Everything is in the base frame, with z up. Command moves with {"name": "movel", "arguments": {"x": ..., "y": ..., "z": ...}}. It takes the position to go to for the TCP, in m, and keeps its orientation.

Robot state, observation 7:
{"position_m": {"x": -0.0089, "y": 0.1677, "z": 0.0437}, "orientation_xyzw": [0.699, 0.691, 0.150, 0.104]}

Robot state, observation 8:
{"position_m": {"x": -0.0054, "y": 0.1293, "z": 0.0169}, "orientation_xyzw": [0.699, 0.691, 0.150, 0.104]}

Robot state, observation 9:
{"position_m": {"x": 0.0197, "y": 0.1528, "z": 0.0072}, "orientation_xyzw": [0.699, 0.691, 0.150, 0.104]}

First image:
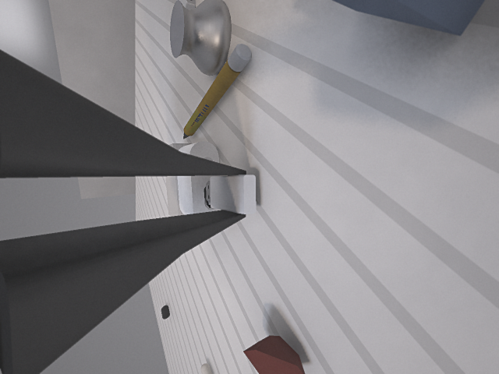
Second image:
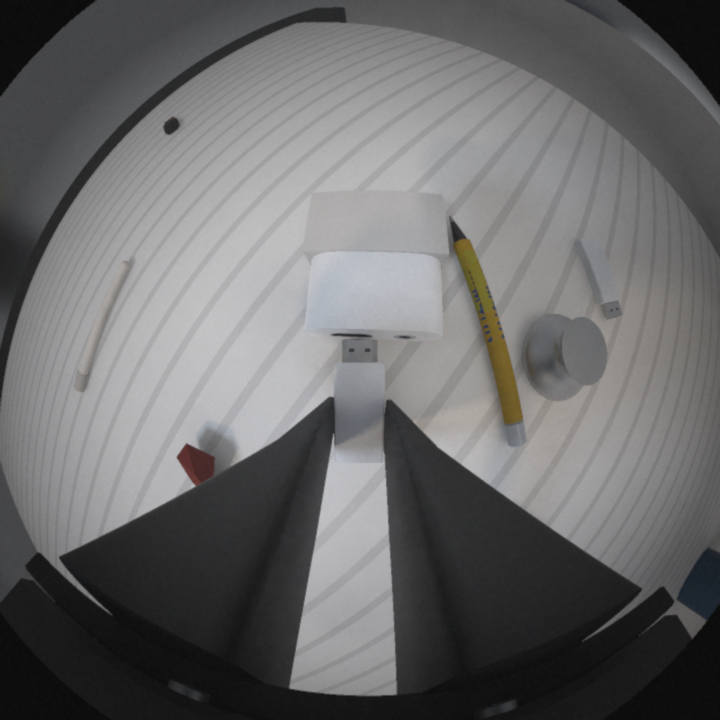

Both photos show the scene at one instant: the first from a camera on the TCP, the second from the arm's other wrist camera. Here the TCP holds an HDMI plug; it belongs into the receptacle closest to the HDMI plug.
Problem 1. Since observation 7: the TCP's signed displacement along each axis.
{"x": 0.0286, "y": -0.0149, "z": -0.0365}

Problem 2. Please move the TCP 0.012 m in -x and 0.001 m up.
{"name": "movel", "arguments": {"x": 0.0077, "y": 0.1528, "z": 0.0082}}
